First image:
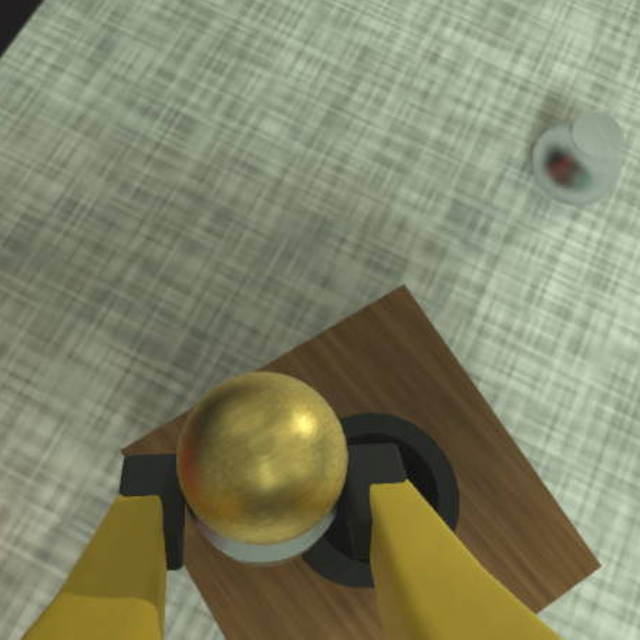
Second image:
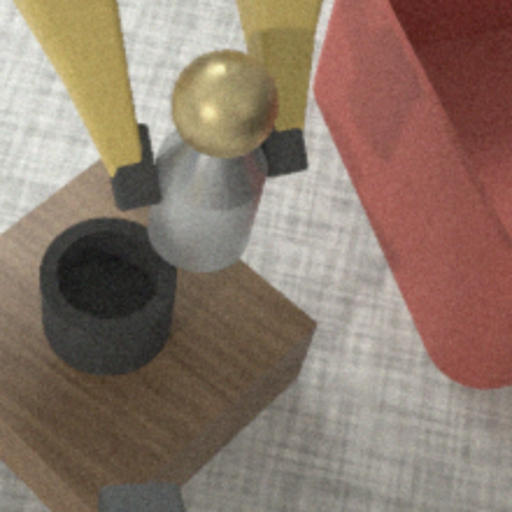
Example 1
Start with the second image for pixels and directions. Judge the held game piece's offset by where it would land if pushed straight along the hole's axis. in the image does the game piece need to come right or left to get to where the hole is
left
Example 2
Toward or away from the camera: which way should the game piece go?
Toward the camera
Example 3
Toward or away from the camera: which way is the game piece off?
Away from the camera
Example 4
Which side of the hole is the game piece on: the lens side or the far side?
the far side
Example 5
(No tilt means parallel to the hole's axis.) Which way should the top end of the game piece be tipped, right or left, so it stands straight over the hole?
It should be tipped left.
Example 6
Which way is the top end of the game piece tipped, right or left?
It's tipped right.
